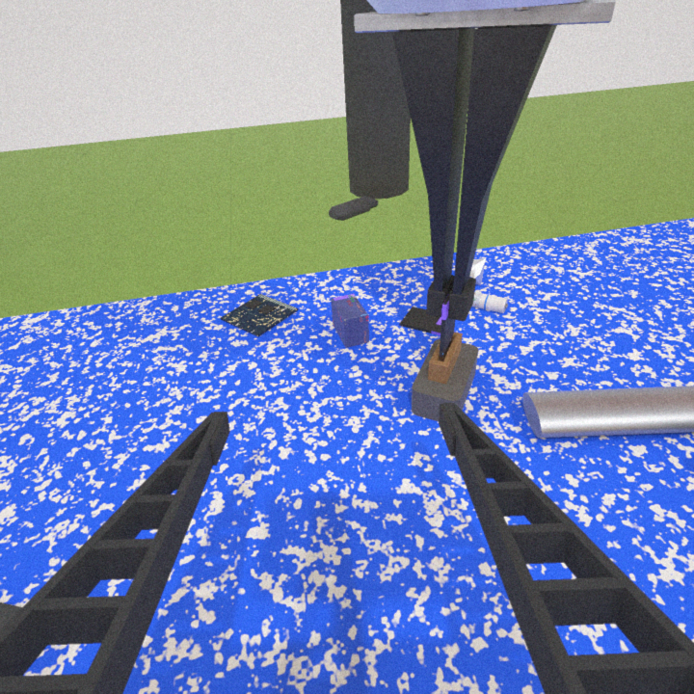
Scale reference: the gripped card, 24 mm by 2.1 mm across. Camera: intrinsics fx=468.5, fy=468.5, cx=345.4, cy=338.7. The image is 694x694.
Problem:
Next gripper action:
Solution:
It's lined up and straight, so push it straight in.
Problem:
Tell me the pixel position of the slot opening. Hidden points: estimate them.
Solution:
[446, 347]
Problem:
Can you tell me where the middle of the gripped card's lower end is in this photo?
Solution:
[446, 344]
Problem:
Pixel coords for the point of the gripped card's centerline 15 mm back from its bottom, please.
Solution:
[448, 321]
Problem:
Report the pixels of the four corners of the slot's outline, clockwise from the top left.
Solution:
[449, 334], [454, 335], [443, 361], [437, 359]
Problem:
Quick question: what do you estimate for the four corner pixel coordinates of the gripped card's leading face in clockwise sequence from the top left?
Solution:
[450, 331], [454, 332], [442, 357], [438, 356]
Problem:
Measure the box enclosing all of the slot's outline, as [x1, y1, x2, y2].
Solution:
[437, 334, 454, 361]
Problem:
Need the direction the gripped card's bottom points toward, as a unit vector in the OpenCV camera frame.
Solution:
[0.06, 0.81, 0.58]
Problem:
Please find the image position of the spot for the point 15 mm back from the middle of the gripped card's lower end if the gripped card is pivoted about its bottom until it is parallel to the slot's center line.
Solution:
[448, 321]
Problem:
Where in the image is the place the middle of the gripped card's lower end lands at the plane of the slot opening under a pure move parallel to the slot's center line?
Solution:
[446, 346]
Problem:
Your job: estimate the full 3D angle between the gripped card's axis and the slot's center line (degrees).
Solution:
0.3°
